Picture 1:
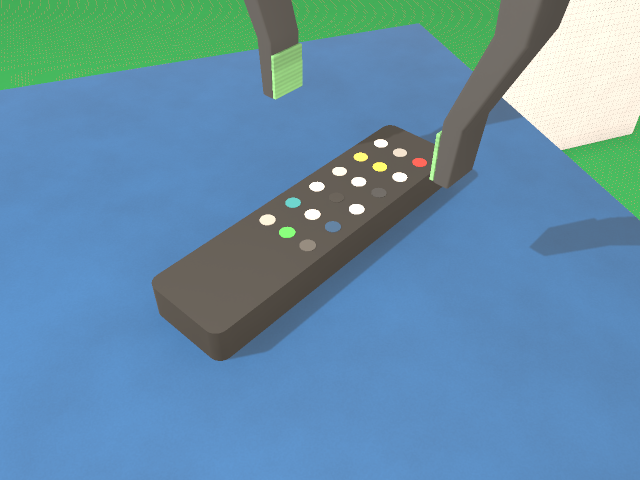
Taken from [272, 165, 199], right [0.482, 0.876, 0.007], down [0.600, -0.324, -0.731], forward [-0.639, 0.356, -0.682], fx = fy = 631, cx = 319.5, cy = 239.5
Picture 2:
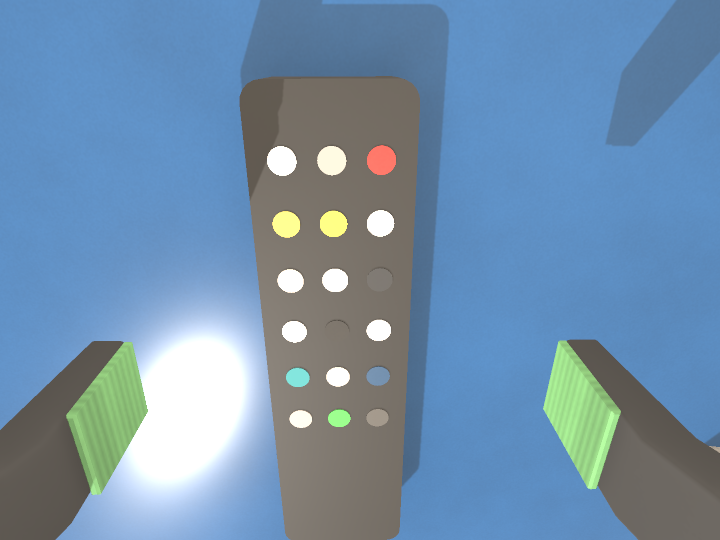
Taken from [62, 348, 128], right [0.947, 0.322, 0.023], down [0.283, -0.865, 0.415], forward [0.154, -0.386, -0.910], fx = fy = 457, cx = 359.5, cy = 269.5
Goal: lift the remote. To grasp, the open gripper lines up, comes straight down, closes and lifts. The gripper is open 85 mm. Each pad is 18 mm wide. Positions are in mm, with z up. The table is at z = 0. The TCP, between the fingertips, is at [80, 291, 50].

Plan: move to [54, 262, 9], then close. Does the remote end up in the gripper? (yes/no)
no

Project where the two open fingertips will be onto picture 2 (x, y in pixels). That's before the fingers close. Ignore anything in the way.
[95, 345] and [375, 344]

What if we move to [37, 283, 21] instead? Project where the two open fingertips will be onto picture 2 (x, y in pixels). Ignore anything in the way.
[14, 287] and [344, 287]
